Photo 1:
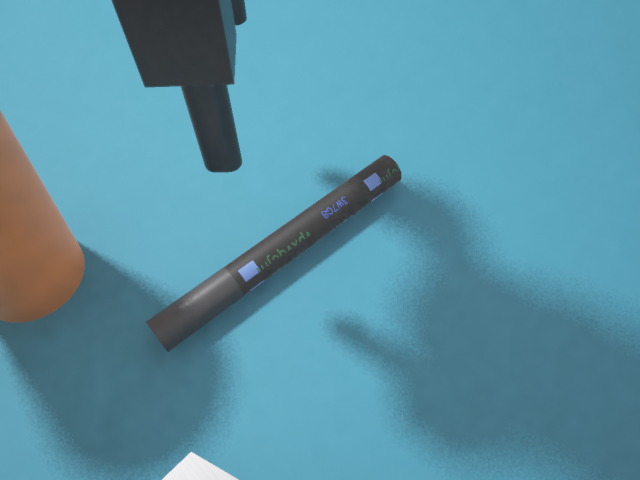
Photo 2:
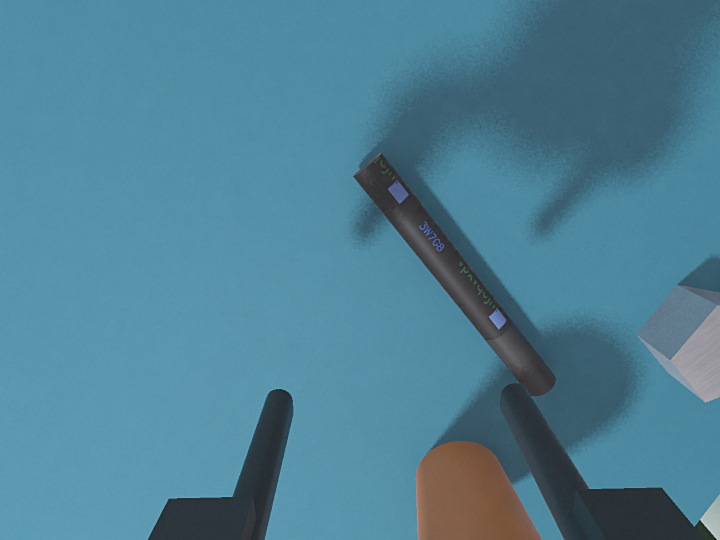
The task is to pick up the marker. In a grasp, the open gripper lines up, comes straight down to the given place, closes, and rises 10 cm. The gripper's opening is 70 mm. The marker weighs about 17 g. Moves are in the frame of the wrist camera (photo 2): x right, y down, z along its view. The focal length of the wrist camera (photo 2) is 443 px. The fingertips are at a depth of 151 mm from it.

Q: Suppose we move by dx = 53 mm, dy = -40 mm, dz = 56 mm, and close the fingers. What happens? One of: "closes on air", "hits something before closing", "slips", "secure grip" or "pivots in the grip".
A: slips
